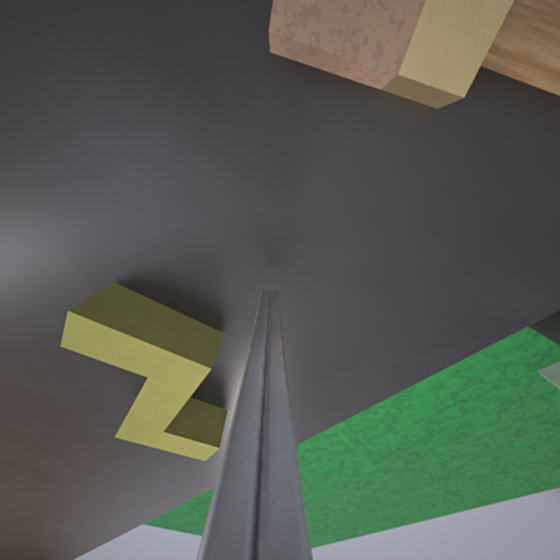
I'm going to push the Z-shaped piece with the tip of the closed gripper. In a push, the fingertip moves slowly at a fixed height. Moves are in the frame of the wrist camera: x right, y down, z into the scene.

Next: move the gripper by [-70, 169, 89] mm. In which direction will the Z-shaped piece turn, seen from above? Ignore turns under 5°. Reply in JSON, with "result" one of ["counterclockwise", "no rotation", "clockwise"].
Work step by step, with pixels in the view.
The push goes from [270, 298] to [201, 466].
In the view, it goes mostly down.
The center of mass is at [167, 387]. Projected to the push's height, it's at [160, 399].
The push's line passes right of the center of mass.
Pushing down, right of the center of mass, turns it clockwise.
Answer: {"result": "clockwise"}
